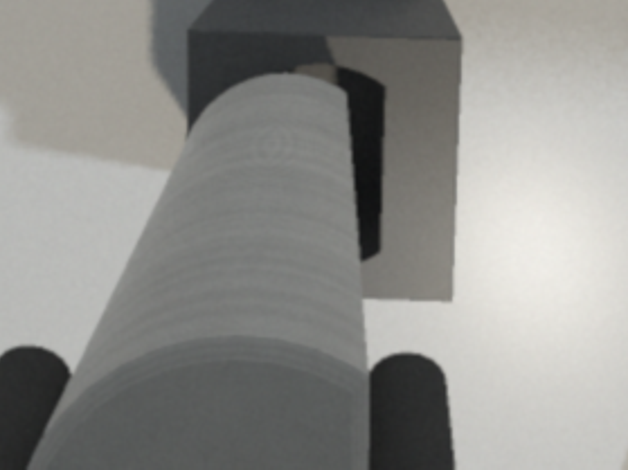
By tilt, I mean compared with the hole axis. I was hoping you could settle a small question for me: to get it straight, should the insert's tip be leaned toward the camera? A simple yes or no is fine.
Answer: Yes
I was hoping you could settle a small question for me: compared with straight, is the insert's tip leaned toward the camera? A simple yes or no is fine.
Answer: No
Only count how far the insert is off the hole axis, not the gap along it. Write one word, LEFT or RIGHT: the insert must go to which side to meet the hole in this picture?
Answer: RIGHT
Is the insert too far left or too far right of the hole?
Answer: left
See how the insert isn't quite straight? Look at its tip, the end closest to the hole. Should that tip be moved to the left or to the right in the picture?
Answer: Right
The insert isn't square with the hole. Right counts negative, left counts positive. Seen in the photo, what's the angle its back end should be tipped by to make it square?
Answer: 2°
